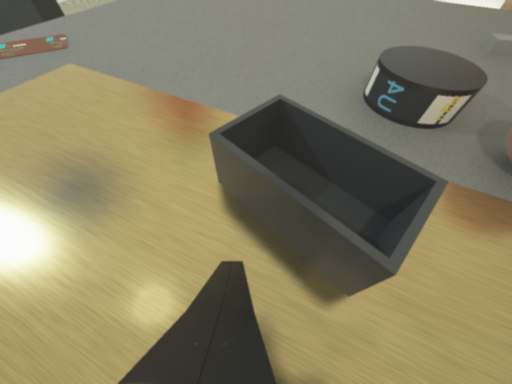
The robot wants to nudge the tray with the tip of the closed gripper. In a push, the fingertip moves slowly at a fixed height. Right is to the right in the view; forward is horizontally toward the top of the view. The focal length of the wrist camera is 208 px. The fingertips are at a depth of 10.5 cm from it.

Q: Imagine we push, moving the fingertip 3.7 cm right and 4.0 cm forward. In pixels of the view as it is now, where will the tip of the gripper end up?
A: [296, 200]

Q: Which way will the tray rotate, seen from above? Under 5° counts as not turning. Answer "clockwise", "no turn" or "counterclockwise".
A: no turn

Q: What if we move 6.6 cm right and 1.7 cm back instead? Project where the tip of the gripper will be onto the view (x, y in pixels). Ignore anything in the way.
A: [372, 304]

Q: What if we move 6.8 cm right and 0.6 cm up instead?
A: [372, 261]
